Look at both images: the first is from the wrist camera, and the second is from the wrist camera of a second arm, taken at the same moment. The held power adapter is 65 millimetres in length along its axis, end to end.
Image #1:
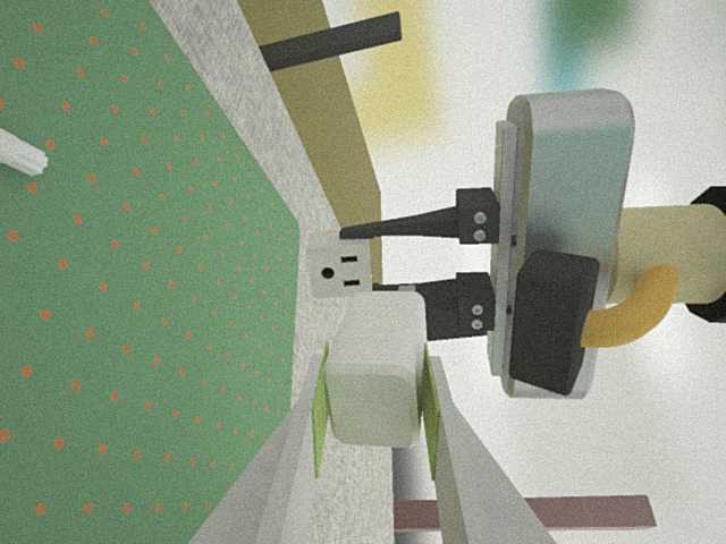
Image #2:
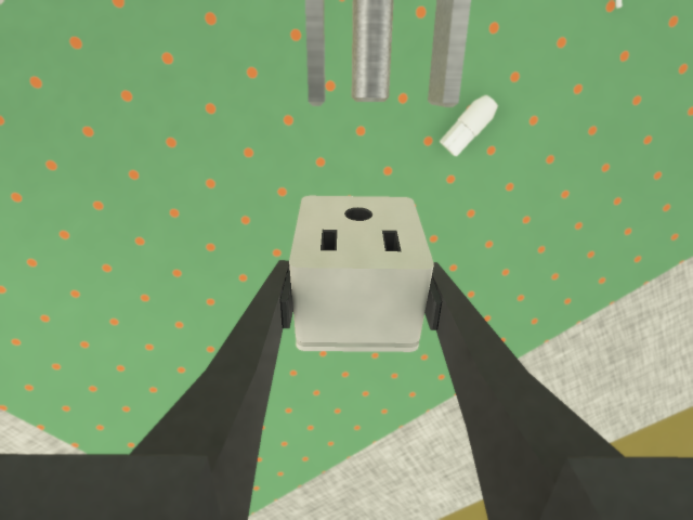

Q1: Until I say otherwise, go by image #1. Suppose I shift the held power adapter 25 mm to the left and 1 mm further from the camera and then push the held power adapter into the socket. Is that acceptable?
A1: No. Tilt the held power adapter's tail end 11° to the right, pivoting on its tip. Then make that move, and slide it straight in.
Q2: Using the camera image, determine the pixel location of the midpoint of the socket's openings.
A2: [339, 272]
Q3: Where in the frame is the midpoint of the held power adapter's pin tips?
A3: [396, 300]
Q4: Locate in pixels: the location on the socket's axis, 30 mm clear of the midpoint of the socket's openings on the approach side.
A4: [337, 302]
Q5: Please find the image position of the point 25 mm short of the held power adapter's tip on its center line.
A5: [388, 334]
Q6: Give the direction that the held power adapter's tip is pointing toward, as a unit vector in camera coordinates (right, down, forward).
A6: [0.18, -0.45, 0.88]
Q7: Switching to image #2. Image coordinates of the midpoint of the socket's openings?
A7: [359, 227]
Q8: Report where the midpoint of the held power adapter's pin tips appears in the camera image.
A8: [374, 103]
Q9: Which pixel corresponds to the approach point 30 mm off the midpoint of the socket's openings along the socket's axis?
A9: [366, 74]
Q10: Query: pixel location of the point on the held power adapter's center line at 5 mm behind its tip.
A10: [376, 53]
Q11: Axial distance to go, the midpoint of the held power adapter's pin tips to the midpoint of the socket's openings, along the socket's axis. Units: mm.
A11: 31 mm
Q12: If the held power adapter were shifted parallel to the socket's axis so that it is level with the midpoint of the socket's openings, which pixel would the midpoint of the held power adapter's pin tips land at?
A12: [362, 305]
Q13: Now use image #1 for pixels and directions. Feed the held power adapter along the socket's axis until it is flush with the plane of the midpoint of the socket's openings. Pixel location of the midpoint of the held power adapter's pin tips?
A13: [391, 268]
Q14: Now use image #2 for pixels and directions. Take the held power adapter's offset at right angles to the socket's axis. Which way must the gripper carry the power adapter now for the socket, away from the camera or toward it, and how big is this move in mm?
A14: Away from the camera, 25 mm.
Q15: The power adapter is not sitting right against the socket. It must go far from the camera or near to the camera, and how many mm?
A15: Far from the camera, by 25 mm.
